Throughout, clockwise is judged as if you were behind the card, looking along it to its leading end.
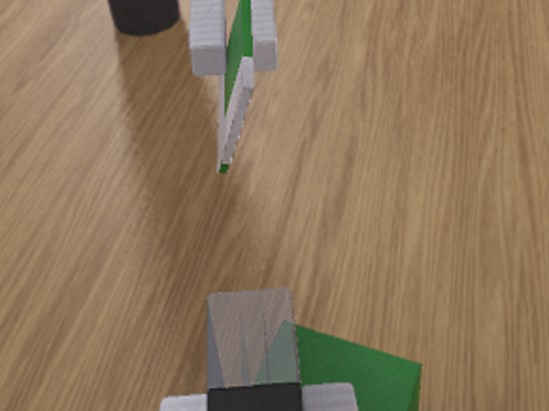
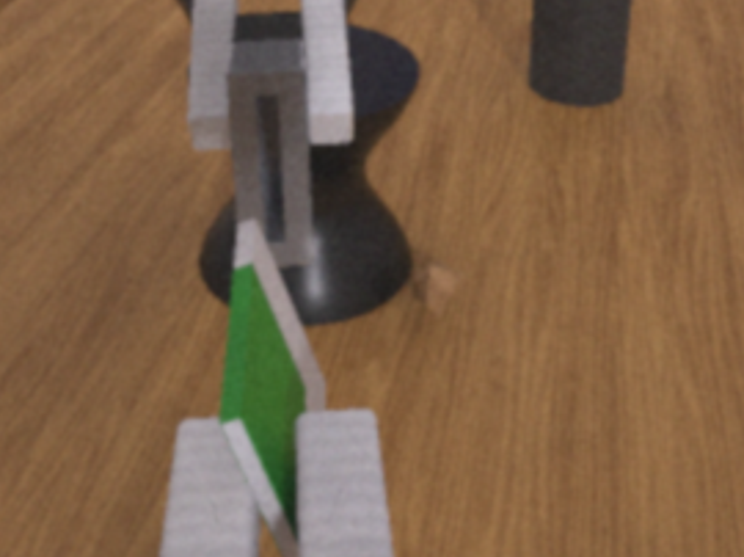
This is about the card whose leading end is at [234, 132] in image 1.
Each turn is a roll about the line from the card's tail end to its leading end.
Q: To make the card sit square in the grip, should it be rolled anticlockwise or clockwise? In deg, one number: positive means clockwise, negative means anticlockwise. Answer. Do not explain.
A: 17
